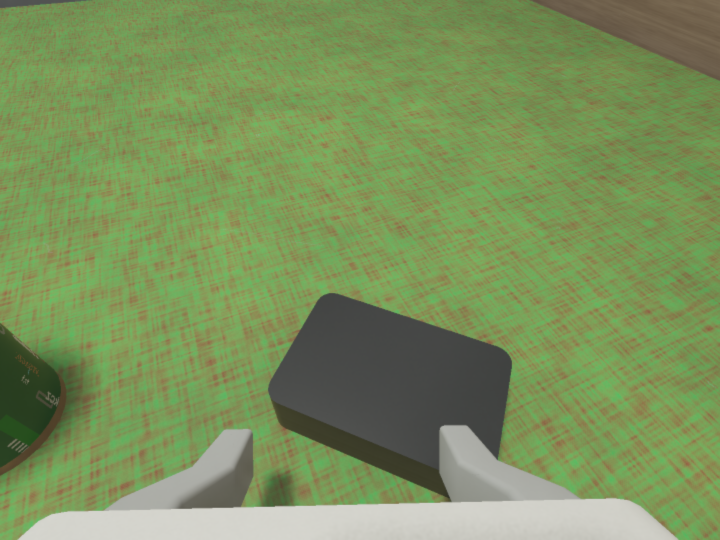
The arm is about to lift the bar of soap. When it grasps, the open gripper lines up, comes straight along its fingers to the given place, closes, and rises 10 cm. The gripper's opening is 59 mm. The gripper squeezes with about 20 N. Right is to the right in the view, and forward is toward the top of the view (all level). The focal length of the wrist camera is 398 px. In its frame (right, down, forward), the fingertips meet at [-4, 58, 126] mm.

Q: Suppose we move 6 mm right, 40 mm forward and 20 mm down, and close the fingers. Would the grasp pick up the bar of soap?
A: No

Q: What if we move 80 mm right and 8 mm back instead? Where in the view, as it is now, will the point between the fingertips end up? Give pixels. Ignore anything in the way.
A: [605, 480]

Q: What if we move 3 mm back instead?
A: [346, 463]

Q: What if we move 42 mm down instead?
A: [347, 486]

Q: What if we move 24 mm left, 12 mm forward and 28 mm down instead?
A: [285, 442]
